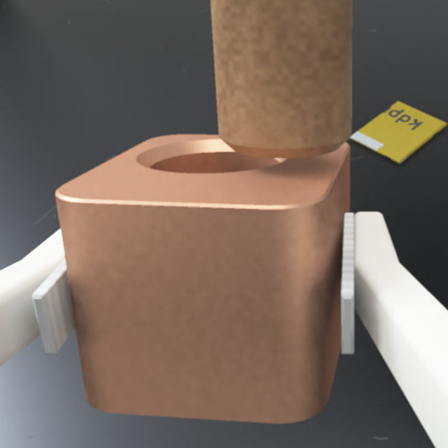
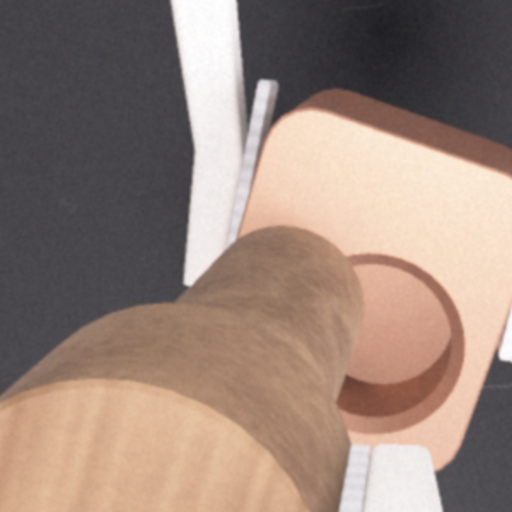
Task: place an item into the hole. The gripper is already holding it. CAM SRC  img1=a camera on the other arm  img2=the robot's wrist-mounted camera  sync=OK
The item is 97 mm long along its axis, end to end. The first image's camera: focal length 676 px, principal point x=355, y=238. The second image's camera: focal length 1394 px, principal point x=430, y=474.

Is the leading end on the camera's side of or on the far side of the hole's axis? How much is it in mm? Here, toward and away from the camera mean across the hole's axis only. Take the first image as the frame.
5.9 mm to the camera's side

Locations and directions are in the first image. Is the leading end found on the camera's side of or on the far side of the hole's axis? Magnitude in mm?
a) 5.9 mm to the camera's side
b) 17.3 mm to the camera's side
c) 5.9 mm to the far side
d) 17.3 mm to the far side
a

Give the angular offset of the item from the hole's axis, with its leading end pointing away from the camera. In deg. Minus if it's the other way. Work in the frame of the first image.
0.0
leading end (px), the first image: x=286, y=145
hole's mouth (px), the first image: x=215, y=154
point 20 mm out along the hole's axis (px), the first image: x=207, y=36
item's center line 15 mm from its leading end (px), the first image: x=283, y=54
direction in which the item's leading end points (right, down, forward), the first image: [-0.01, 0.94, 0.34]
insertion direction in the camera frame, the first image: [-0.01, 0.94, 0.34]
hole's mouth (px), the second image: x=372, y=345
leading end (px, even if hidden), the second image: x=286, y=302
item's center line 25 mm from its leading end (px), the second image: x=259, y=346
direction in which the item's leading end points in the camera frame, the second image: [0.04, -0.34, 0.94]
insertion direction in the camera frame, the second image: [0.04, -0.34, 0.94]
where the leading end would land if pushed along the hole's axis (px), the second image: x=288, y=298
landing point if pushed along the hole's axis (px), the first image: x=286, y=160

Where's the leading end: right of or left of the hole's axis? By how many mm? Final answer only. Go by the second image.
11.8 mm left
